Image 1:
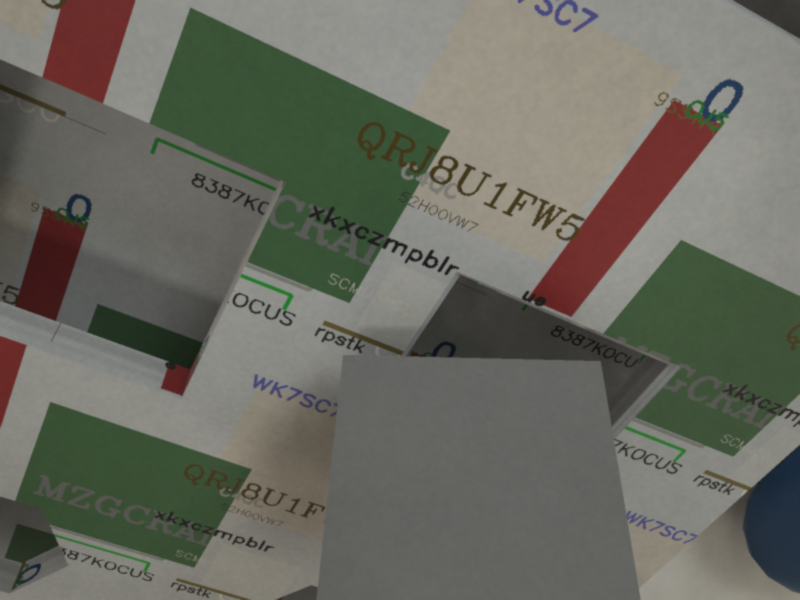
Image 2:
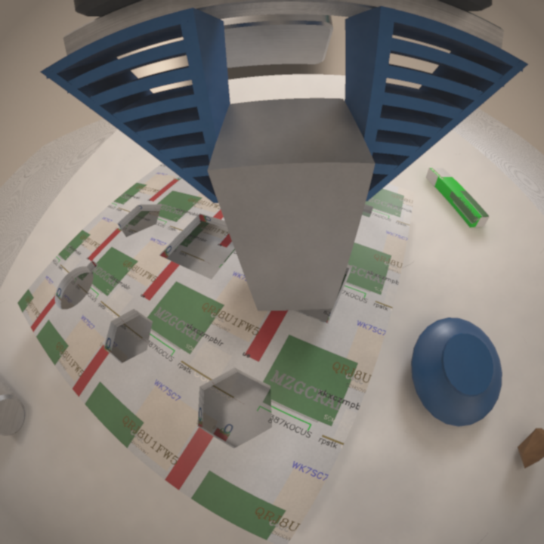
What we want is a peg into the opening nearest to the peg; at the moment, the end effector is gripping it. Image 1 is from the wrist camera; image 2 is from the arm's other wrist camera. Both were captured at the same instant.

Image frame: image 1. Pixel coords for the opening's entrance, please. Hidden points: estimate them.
(505, 407)
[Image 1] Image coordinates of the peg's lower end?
(464, 434)
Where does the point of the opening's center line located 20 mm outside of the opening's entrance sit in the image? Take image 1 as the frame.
(520, 532)
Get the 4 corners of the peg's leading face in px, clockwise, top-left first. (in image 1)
(342, 354), (600, 361), (566, 500), (353, 494)
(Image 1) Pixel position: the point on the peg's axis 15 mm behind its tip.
(467, 540)
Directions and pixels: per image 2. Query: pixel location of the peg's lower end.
(294, 276)
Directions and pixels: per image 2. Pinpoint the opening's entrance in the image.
(306, 279)
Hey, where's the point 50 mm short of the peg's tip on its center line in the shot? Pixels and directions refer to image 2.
(291, 184)
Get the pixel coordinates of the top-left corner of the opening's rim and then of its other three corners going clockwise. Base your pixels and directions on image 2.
(290, 246), (349, 266), (326, 321), (259, 293)
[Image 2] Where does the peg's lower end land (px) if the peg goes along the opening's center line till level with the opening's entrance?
(294, 282)
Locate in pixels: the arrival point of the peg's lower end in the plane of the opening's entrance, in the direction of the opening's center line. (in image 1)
(463, 413)
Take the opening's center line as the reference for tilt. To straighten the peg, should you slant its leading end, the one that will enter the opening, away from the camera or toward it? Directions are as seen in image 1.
away
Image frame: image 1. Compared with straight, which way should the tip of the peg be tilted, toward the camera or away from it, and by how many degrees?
Away from the camera, 8°
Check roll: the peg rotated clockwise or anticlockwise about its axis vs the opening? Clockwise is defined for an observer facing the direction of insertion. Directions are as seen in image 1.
anticlockwise
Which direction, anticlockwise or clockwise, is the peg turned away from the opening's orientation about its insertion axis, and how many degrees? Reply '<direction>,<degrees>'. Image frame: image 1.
anticlockwise,27
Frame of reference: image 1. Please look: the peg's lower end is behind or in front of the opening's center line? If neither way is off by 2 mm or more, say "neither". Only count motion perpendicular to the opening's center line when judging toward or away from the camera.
neither
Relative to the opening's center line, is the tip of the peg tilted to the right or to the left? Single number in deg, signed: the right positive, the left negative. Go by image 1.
3
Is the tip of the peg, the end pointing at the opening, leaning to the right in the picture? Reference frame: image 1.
Yes
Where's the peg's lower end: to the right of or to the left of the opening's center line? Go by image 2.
left
